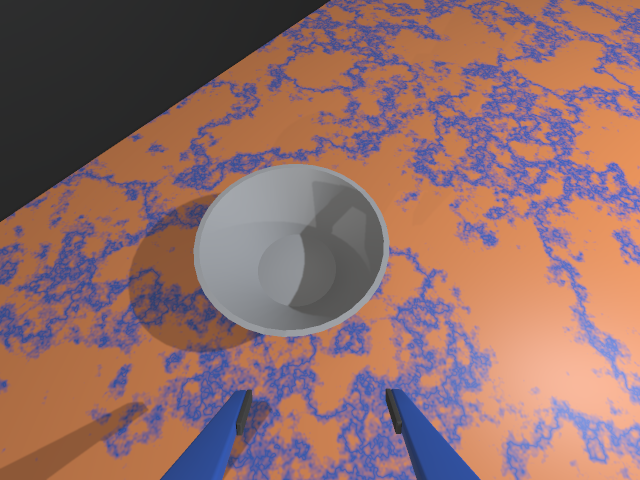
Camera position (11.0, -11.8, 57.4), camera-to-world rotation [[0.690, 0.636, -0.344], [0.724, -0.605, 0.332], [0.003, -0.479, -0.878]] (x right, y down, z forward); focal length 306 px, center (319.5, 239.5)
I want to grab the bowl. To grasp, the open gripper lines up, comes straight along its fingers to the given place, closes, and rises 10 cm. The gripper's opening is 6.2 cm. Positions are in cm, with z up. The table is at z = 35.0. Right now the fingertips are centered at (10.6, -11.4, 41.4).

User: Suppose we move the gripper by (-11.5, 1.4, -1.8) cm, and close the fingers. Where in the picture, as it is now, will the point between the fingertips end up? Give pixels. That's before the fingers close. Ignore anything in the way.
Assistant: (215, 237)

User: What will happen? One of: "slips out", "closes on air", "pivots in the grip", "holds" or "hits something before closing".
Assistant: pivots in the grip

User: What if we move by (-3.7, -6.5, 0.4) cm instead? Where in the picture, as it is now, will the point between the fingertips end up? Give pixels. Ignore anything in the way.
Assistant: (148, 441)

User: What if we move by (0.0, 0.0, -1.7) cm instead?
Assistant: (318, 395)

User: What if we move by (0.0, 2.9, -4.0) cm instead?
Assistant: (352, 360)
